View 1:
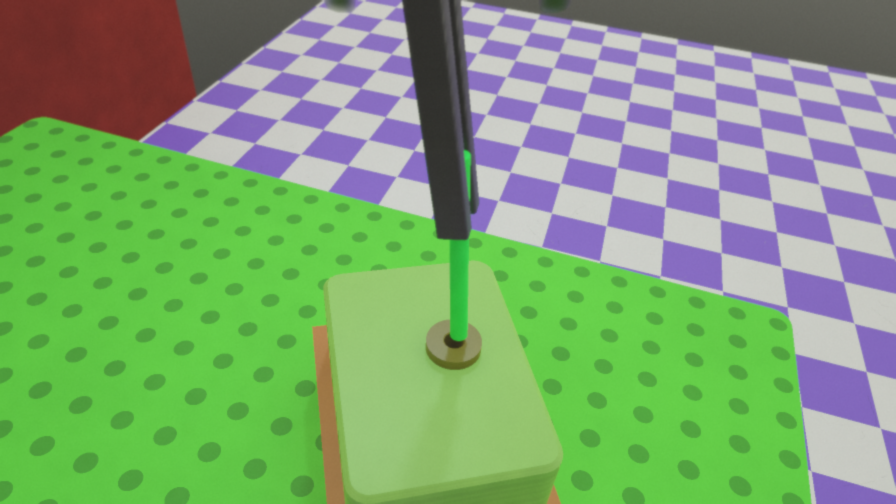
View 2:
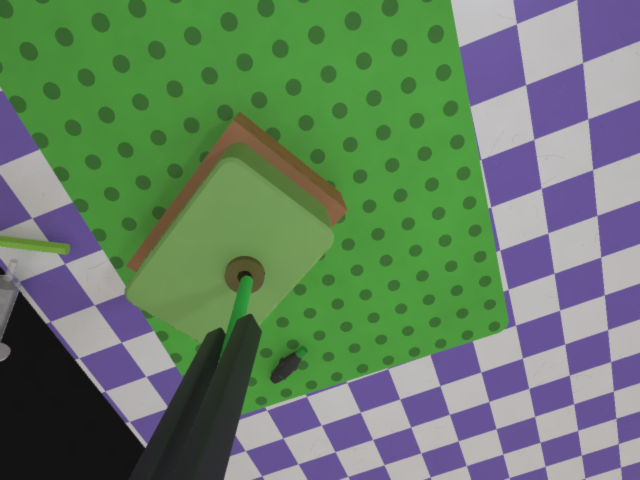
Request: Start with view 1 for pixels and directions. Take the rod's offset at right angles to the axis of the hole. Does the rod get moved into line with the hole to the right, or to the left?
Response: left
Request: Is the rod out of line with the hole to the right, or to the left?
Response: right
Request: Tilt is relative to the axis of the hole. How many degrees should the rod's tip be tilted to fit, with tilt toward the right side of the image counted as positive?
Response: -5°
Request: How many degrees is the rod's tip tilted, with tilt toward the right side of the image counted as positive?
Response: 5°
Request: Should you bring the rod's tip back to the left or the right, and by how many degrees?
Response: The left, 5°
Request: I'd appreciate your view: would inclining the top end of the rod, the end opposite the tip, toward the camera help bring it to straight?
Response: Yes
